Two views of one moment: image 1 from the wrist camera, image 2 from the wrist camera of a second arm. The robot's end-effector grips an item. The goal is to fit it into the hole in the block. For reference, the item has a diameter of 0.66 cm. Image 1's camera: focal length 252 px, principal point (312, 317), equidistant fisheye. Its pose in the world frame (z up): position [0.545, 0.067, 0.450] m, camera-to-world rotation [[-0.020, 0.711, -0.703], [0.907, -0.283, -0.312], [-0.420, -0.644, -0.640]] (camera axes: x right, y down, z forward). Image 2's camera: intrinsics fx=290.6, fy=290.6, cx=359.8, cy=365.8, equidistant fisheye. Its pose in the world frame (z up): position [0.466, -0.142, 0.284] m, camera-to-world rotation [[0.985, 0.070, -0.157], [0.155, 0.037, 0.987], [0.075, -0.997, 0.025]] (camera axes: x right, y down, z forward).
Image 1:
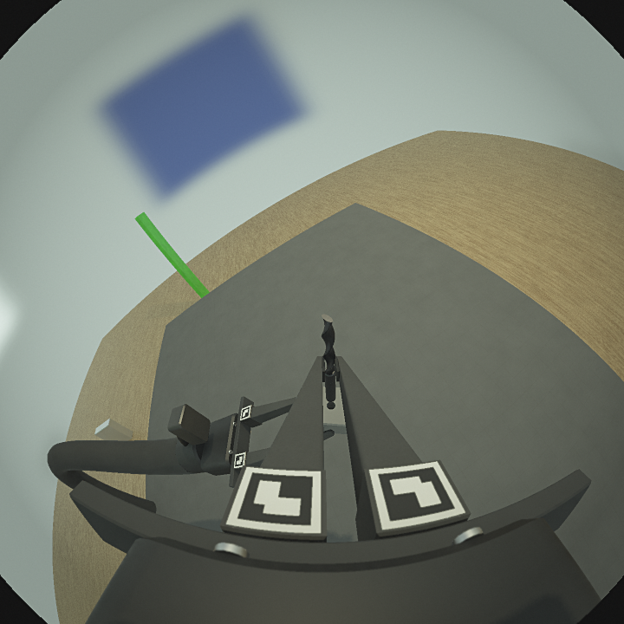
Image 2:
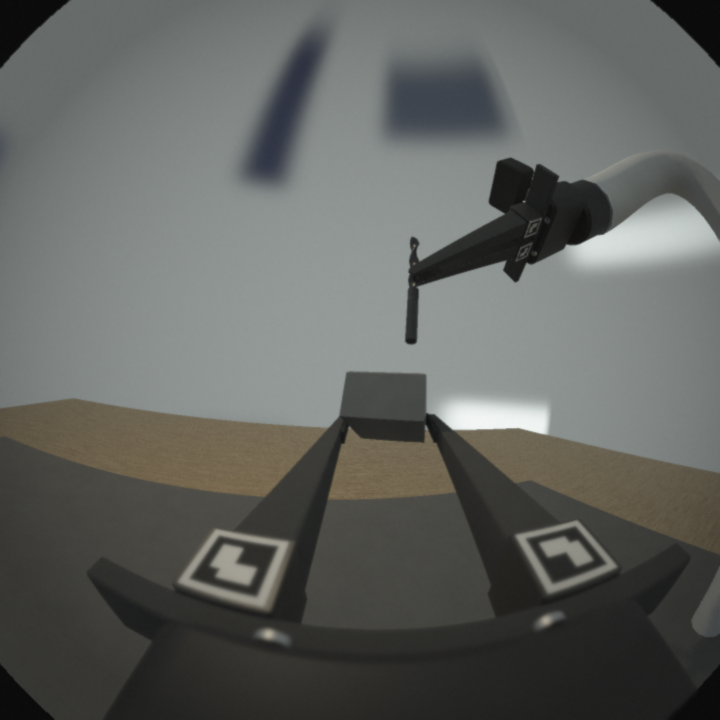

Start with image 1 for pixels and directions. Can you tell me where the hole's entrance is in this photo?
(331, 405)

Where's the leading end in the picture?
(330, 398)

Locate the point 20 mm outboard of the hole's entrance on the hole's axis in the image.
(332, 394)

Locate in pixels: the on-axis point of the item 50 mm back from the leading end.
(329, 356)

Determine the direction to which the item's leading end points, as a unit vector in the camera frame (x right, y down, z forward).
[0.08, 0.70, 0.71]

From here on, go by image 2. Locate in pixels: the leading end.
(410, 342)

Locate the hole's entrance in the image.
(393, 391)

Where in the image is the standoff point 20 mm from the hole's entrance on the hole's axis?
(396, 355)

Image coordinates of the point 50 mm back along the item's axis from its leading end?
(414, 270)

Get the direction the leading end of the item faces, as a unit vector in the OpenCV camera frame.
[-0.13, 0.92, -0.37]

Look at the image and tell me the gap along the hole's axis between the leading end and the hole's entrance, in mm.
27.6 mm

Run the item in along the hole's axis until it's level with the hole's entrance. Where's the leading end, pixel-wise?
(407, 391)

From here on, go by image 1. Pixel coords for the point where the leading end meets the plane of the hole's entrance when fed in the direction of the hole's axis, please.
(329, 413)

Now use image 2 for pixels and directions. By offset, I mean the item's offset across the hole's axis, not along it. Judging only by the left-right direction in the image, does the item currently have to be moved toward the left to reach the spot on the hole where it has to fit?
Yes

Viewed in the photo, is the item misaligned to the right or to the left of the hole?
Right

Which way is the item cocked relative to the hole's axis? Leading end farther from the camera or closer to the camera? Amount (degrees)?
Farther, 3.3°

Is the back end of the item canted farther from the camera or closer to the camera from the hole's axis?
Closer

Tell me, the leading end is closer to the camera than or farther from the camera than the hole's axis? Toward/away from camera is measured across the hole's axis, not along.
Closer

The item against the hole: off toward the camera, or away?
toward the camera
